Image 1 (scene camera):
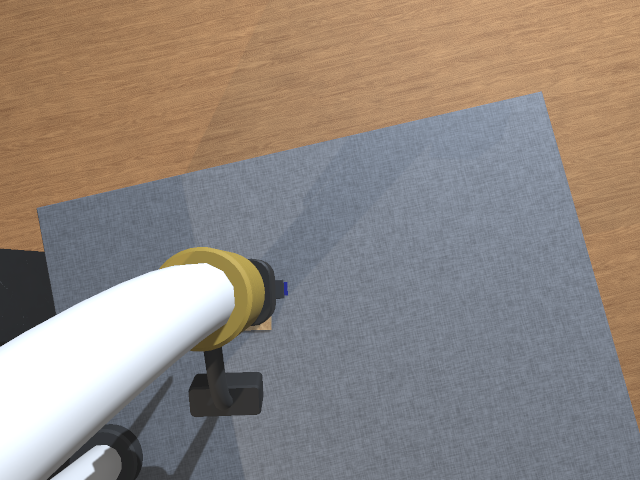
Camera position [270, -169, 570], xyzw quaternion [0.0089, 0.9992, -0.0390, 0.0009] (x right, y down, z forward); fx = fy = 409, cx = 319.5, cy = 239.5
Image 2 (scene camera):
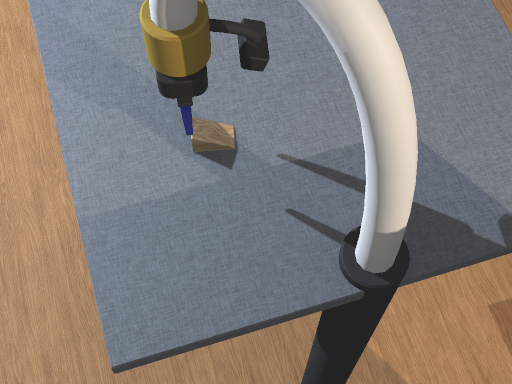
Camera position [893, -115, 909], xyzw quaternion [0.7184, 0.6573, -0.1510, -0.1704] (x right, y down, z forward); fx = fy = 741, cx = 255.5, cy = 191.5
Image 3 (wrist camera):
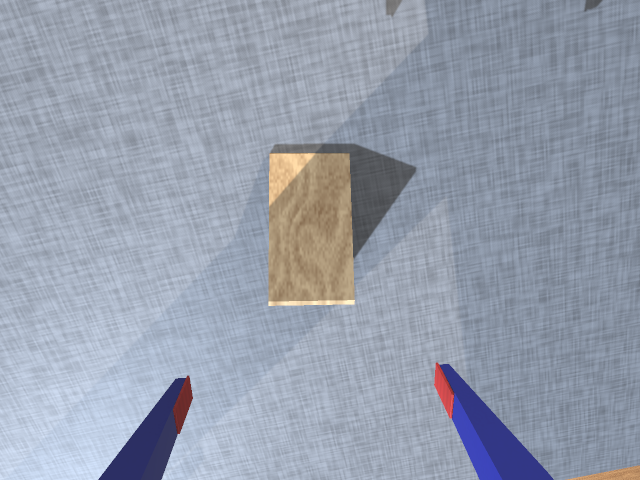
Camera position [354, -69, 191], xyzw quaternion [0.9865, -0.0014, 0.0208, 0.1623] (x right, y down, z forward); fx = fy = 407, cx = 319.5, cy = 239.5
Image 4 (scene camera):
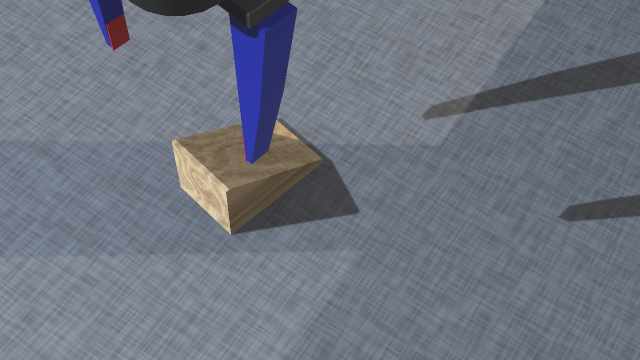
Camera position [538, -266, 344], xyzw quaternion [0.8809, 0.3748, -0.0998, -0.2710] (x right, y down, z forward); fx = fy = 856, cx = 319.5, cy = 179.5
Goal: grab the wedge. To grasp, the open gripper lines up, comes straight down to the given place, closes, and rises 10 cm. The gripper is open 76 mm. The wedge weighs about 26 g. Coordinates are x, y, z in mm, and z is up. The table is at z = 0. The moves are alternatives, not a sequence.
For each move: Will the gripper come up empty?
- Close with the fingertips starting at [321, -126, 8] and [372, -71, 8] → Yes
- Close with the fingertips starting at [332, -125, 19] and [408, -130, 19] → No
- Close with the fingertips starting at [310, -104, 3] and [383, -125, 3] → No
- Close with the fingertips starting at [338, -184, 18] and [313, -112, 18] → Yes
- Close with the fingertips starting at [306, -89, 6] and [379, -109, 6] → Yes
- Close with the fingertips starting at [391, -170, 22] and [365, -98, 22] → Yes
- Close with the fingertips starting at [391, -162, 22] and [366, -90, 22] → Yes
